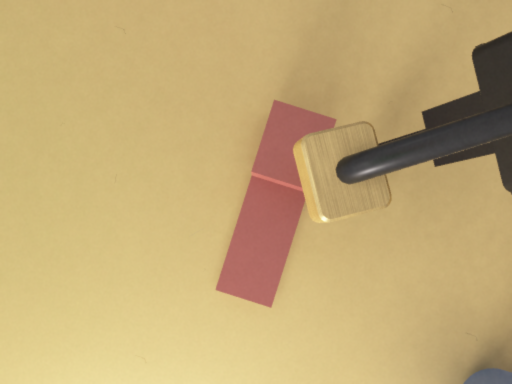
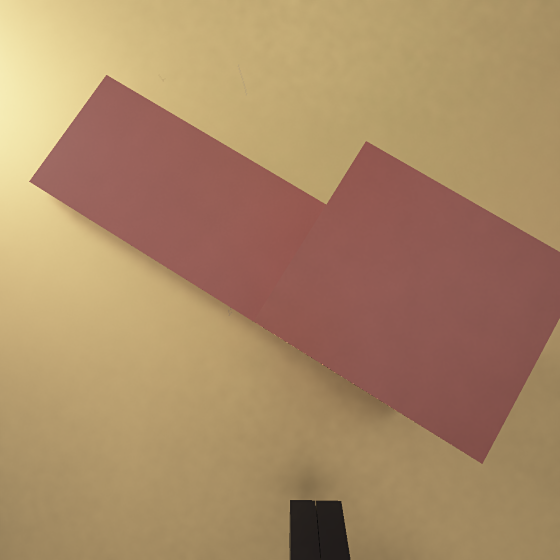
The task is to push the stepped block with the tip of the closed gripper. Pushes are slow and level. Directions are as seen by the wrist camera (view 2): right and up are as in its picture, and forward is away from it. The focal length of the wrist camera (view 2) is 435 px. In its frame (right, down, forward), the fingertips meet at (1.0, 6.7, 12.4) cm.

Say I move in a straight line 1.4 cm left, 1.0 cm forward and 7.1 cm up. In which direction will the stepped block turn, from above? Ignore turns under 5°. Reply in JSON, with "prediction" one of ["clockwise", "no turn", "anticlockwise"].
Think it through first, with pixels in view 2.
The push goes from (314, 516) to (265, 267).
In view 2, it goes mostly up.
The center of mass is at (329, 276). Projected to the push's height, it's at (325, 281).
The push's line passes left of the center of mass.
Pushing up, left of the center of mass, turns it clockwise.
Answer: {"prediction": "clockwise"}
